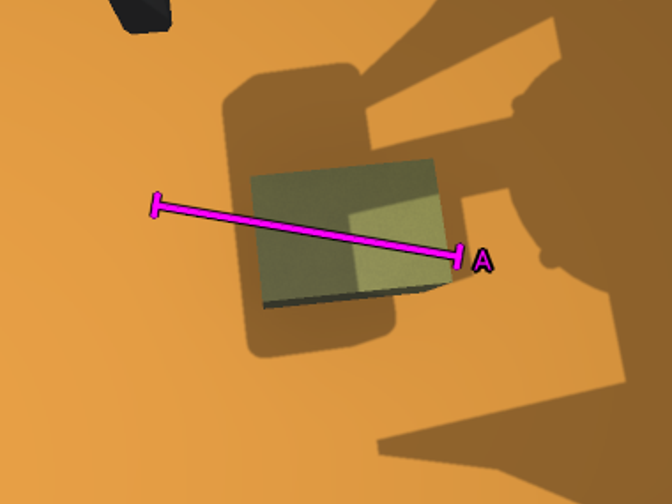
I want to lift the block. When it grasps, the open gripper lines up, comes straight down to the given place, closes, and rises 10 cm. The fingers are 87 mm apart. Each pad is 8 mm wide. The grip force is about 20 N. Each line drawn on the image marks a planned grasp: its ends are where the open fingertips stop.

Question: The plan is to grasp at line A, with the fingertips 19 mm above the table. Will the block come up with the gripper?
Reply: Yes.
